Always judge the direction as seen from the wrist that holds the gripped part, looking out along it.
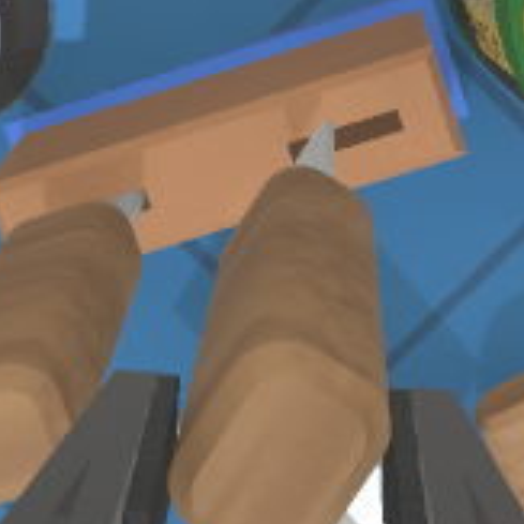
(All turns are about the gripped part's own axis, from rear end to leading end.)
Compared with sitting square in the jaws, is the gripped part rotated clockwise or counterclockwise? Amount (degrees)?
clockwise, 28.5°
